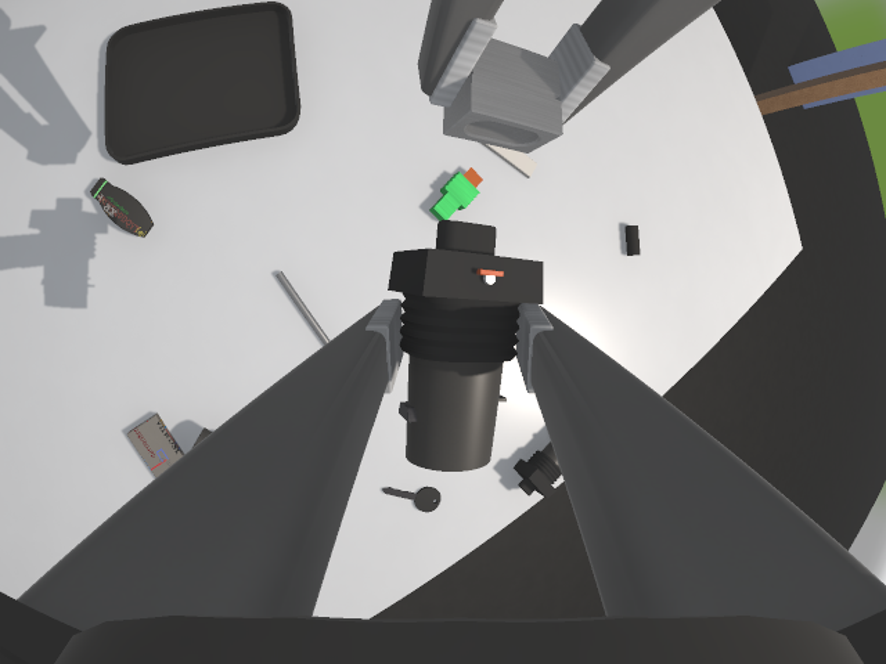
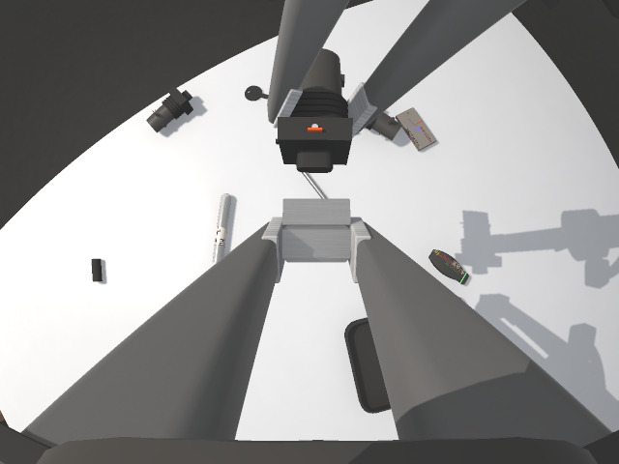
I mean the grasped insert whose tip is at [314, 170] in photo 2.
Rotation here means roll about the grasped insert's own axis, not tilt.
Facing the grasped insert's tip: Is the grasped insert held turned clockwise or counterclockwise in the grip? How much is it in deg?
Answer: Counterclockwise, 25 degrees

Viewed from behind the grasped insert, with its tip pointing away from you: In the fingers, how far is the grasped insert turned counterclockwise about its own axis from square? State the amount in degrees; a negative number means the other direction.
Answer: -25

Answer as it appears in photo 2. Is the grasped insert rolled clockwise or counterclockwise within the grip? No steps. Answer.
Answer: Counterclockwise

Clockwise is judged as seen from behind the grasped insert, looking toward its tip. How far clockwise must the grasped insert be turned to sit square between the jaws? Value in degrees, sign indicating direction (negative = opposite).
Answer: -25
